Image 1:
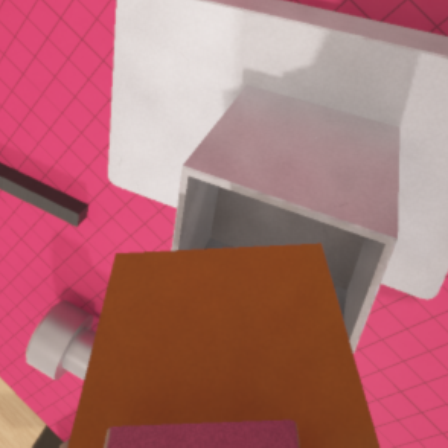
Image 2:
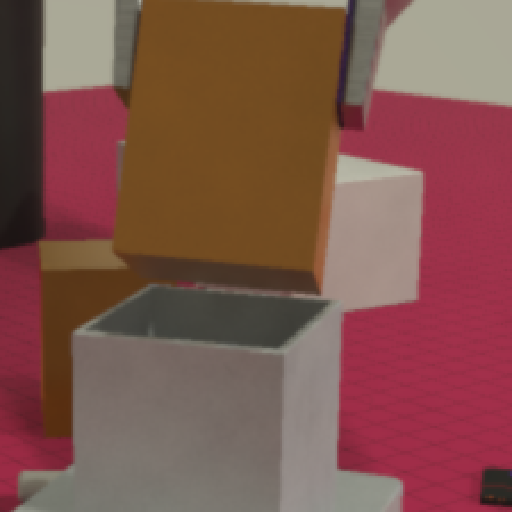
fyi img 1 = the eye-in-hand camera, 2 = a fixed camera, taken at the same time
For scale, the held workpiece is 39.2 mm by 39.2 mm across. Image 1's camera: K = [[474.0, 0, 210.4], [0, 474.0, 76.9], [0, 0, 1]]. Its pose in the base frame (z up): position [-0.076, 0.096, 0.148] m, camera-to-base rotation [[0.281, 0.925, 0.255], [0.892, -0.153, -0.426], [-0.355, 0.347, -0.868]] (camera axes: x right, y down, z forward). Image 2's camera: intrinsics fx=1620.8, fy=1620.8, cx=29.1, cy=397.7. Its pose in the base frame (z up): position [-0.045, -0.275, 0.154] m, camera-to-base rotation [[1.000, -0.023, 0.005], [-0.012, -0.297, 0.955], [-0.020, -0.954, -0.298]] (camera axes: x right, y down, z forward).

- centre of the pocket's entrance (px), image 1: (263, 281)
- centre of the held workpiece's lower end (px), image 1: (223, 320)
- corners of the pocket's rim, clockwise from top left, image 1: (188, 175), (385, 243), (334, 381), (170, 309)
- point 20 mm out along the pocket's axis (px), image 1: (234, 360)
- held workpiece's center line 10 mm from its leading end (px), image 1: (224, 366)
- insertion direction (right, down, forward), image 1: [0.35, -0.35, 0.87]
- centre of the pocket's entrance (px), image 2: (211, 315)
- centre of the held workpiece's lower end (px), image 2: (220, 274)
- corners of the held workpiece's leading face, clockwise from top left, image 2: (111, 251), (313, 271), (321, 295), (140, 277)
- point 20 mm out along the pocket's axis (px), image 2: (212, 221)
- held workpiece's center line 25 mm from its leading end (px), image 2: (235, 154)
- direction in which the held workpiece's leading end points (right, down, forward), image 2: [-0.13, 0.99, -0.03]
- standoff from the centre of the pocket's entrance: 10.2 mm
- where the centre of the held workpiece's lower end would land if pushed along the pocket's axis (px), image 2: (220, 322)
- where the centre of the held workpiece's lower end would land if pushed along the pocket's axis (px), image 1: (238, 284)
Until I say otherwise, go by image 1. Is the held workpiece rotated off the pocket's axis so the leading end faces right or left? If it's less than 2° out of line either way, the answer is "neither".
left
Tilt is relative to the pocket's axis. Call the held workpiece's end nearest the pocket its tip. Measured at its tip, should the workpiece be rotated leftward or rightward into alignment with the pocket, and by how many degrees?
Rightward, 21°
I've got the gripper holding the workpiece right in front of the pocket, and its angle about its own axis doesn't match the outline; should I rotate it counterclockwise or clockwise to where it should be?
Rotate it 11° clockwise.
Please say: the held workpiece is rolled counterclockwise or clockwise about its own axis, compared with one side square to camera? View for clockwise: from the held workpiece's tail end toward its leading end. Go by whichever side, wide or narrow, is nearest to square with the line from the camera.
counterclockwise
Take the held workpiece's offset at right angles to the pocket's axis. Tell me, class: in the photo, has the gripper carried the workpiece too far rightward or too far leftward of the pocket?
It has carried it too far leftward.
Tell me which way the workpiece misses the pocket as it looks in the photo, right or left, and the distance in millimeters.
Left, 4.8 millimeters
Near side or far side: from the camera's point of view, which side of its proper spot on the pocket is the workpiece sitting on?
Far side
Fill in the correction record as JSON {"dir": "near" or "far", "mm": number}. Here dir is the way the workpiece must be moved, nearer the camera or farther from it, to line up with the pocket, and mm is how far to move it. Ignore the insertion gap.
{"dir": "near", "mm": 4.2}
